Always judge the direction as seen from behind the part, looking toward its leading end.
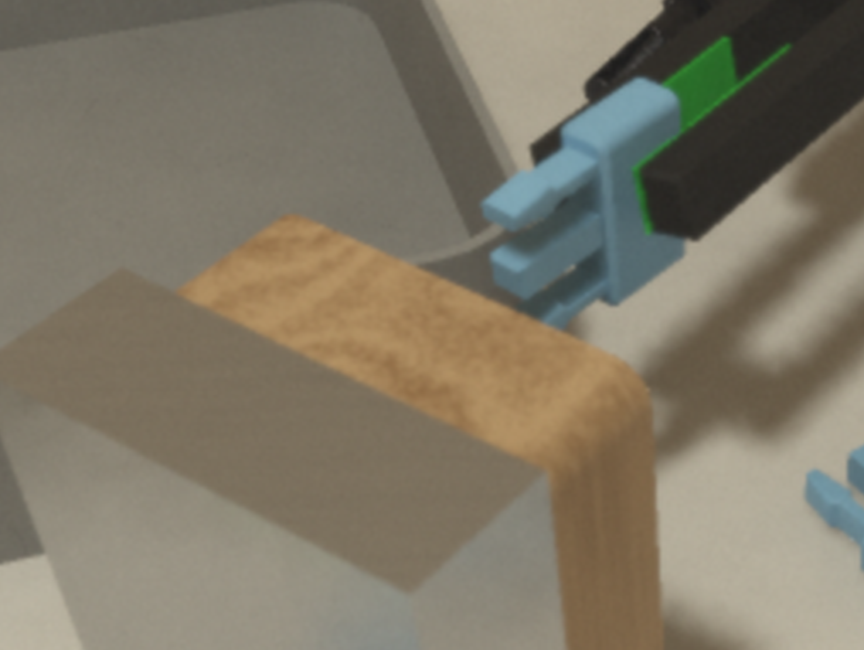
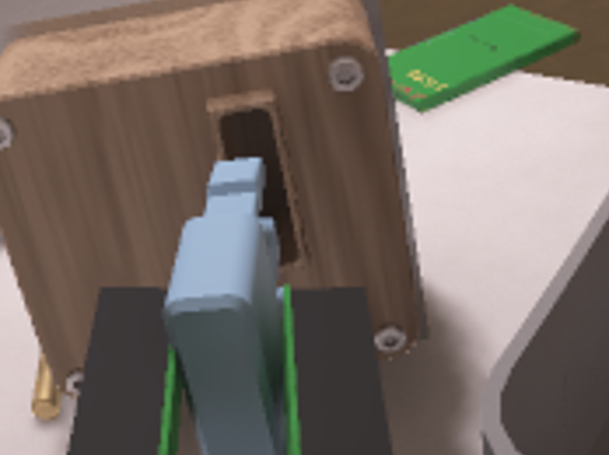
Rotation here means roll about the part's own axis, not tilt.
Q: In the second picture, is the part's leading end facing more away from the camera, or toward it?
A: away
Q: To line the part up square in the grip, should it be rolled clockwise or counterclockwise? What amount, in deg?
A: clockwise, 10°
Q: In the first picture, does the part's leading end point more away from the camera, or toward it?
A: toward
